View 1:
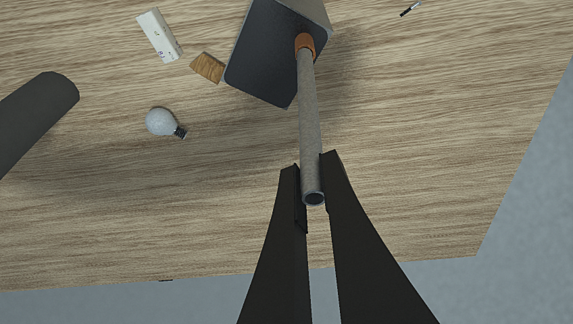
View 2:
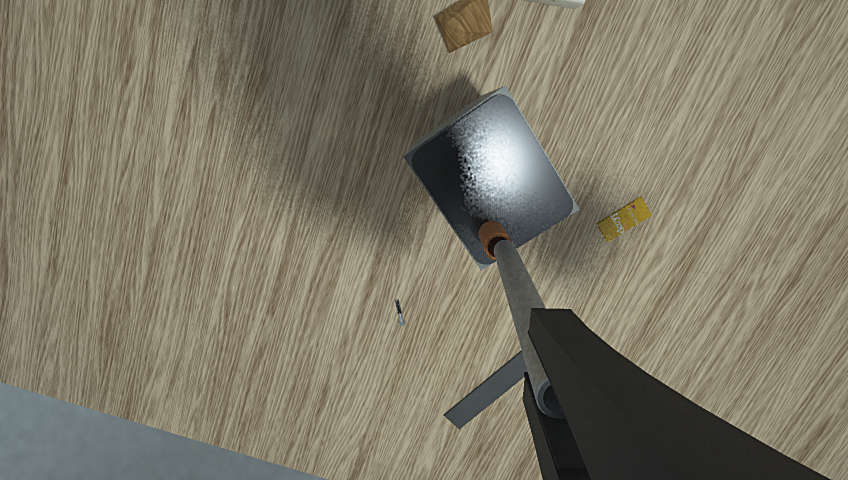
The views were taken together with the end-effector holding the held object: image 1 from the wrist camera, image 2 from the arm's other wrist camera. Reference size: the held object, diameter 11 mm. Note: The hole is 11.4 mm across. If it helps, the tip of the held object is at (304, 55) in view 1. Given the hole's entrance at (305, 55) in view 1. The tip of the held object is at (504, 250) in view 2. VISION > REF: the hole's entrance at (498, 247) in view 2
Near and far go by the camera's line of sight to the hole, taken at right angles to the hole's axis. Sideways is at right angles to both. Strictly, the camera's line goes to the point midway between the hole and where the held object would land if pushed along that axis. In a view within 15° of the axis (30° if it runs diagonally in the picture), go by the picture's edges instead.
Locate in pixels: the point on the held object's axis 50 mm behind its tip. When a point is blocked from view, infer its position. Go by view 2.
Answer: (517, 282)
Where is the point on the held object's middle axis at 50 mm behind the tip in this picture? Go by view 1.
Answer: (307, 94)
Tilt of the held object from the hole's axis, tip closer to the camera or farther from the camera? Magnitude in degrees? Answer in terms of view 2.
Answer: Farther, 4.1°
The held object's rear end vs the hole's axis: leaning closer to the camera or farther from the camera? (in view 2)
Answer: Closer
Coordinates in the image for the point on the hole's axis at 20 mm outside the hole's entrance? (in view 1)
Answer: (306, 66)
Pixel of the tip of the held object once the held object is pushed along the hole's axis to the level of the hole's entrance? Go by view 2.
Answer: (503, 247)
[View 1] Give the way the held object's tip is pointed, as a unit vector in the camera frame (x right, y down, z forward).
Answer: [0.01, -0.71, 0.70]
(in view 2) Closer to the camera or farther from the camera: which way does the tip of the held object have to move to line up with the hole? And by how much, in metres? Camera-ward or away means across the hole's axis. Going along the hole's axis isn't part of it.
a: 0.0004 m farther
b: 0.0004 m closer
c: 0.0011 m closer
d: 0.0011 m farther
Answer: c
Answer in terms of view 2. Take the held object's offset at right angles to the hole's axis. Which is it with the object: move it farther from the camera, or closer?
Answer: Move it closer to the camera, 1.1 mm.
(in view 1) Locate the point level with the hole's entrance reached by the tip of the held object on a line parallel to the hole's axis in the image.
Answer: (304, 52)
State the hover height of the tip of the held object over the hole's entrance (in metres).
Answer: 0.0057 m
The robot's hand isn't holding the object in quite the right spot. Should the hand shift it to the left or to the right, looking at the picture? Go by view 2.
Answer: It should shift it to the left.
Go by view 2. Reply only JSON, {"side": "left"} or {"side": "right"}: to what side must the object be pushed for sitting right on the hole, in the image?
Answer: {"side": "left"}
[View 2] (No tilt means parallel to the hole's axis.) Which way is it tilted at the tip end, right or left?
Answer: right
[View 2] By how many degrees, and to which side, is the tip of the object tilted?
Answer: 2.1° to the right
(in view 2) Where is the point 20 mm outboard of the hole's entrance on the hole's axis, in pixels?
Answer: (505, 259)
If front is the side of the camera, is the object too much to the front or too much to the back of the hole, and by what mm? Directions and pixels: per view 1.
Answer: Too much to the front, 2.1 mm.
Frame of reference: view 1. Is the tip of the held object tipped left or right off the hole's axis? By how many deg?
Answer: Right, 1.1°
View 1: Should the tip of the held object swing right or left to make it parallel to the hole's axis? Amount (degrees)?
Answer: Left, 1.1°
